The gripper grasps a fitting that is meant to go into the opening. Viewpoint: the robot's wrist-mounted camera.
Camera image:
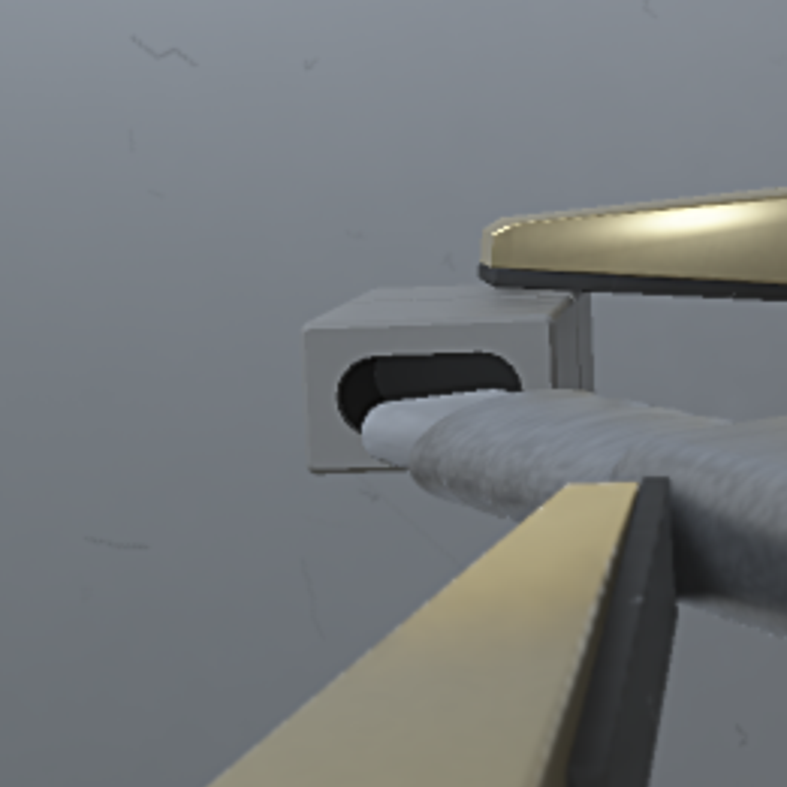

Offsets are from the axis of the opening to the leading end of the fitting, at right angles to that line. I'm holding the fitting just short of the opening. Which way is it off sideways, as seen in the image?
Right.
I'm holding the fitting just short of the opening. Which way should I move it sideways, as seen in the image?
Left.
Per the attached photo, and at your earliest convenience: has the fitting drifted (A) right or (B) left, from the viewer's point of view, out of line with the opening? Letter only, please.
A
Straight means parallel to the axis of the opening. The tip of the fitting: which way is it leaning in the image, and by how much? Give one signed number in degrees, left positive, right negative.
34.5°
